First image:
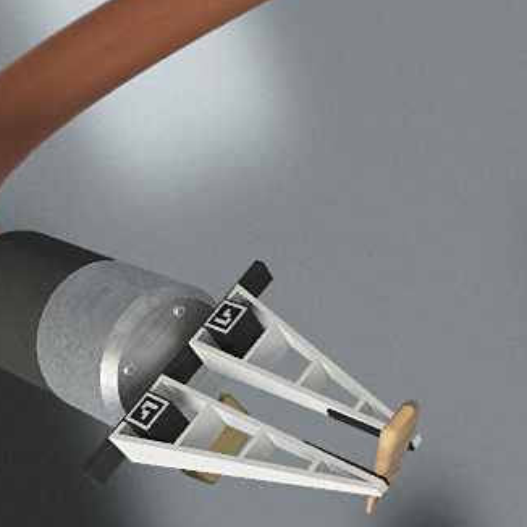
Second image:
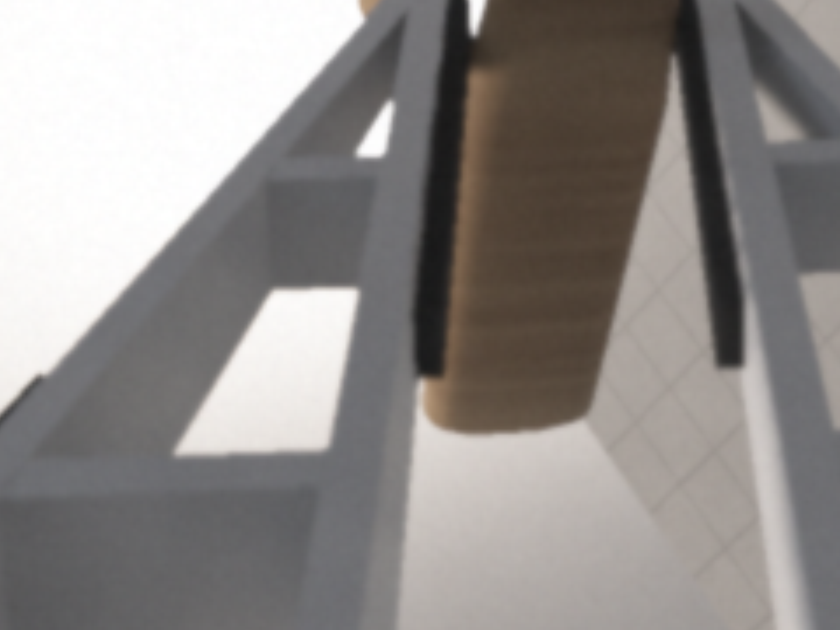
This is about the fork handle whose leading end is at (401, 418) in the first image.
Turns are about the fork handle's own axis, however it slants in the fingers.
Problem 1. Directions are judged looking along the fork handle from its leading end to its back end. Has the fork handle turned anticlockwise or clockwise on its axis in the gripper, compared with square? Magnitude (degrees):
4.6° clockwise
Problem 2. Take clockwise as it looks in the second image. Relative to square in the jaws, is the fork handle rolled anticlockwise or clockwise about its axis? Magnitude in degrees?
4.6° anticlockwise
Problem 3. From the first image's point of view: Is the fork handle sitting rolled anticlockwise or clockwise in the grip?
Clockwise
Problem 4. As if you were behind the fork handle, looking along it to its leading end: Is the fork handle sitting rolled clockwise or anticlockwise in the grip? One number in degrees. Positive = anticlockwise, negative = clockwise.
+4.6
